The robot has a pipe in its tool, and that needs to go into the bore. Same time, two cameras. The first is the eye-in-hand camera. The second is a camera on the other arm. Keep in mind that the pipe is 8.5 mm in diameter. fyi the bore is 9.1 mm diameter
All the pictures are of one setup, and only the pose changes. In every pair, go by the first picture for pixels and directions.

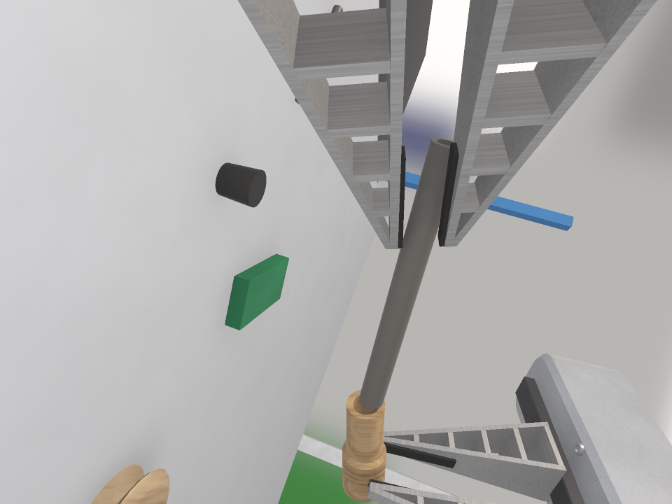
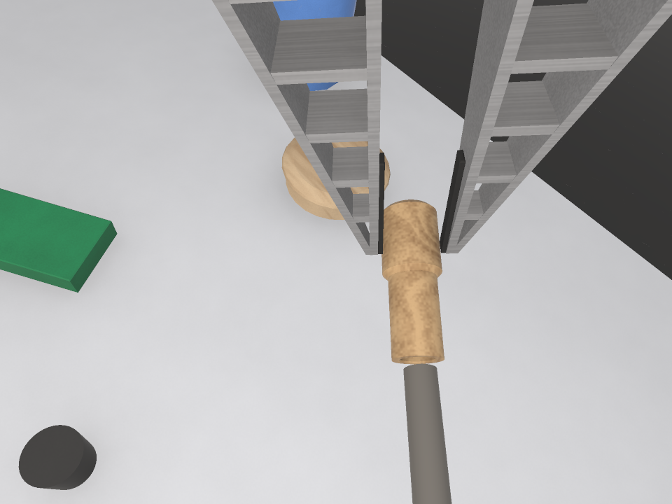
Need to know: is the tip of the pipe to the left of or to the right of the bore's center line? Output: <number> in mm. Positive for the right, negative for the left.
1.9
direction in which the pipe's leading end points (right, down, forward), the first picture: [-0.17, 0.86, 0.48]
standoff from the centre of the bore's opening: 2.6 mm

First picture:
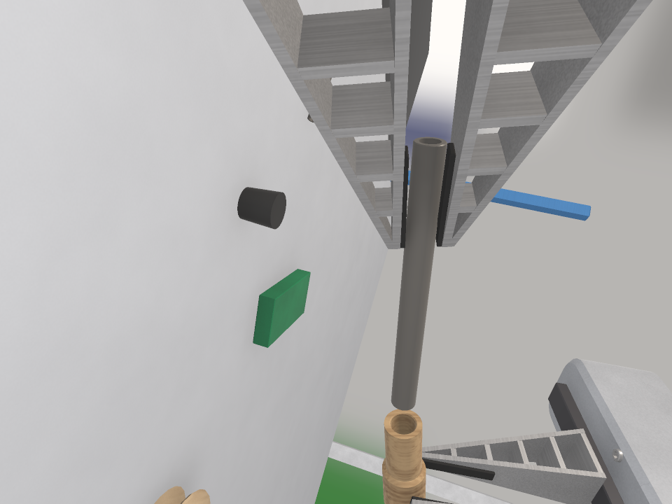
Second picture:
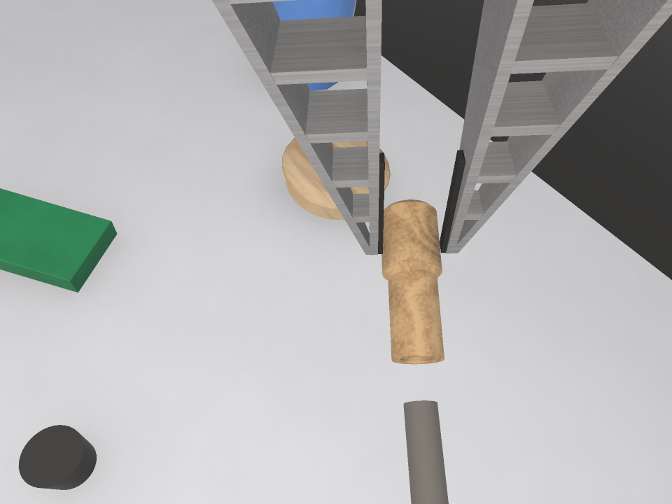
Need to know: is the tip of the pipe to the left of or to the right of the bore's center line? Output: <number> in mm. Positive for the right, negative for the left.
0.2
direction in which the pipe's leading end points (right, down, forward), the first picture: [0.00, 0.87, 0.48]
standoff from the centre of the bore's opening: 10.7 mm

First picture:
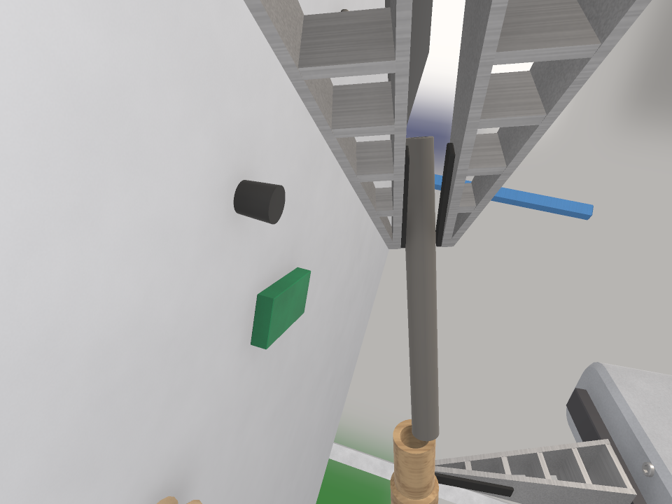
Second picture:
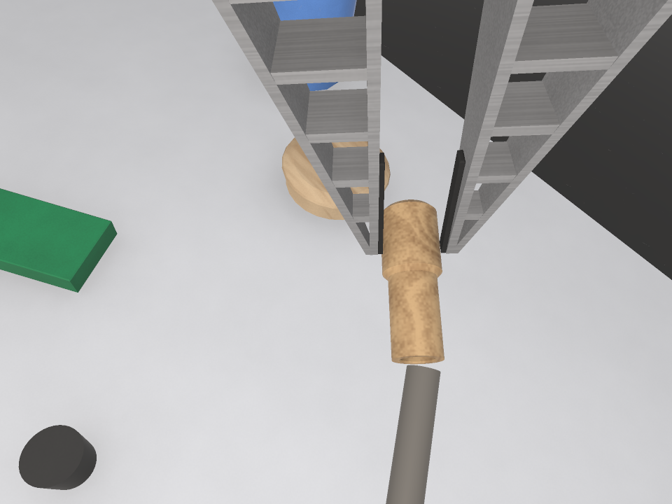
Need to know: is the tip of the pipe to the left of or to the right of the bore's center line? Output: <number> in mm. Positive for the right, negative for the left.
3.5
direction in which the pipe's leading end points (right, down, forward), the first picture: [0.08, 0.96, 0.26]
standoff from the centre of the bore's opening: 2.8 mm
